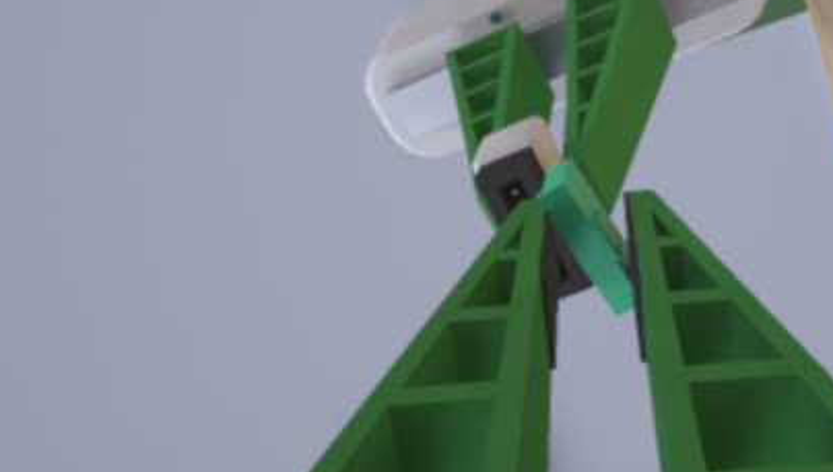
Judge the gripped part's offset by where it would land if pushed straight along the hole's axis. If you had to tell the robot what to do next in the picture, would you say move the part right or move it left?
I'd say move it left.
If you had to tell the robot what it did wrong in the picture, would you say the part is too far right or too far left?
I'd say it's too far right.
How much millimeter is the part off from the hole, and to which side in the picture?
11.9 mm to the right
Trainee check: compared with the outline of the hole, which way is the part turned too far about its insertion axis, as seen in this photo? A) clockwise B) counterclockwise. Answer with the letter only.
B
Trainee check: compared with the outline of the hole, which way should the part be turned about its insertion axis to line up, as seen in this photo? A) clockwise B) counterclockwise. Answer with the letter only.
A
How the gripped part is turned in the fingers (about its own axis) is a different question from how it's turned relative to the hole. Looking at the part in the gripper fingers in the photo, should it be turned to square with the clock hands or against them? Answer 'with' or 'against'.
with
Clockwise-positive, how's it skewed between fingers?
-27°
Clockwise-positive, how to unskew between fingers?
+27°
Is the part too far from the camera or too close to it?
Too close to the camera, by 15.7 mm.
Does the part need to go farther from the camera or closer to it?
Farther from the camera, by 15.7 mm.
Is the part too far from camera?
No
